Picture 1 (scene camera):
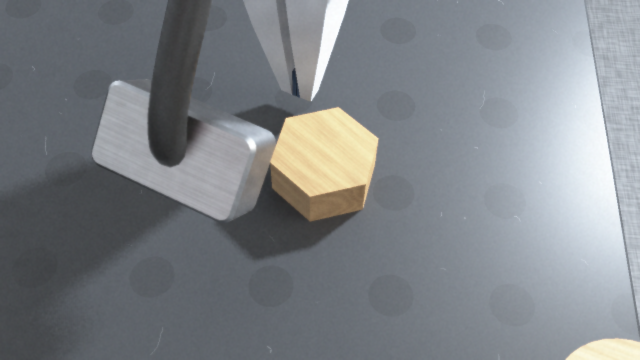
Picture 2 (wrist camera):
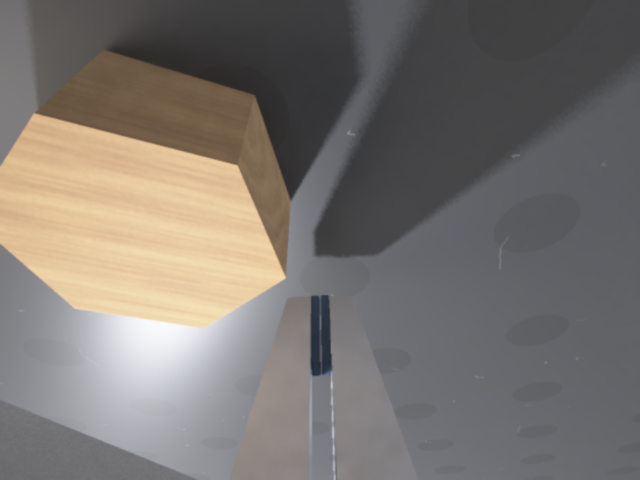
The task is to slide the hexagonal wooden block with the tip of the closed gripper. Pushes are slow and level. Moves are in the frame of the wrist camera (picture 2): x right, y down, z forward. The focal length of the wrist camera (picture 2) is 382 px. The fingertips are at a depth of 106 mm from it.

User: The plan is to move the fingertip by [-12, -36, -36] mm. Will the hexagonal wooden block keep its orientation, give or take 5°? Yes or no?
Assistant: No

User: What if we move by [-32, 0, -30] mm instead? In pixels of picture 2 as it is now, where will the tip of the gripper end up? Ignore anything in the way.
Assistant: [159, 327]

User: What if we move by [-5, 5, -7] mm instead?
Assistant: [302, 327]

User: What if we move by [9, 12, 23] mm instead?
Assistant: [346, 328]

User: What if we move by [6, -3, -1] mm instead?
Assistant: [340, 293]

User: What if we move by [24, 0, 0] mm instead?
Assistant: [407, 302]
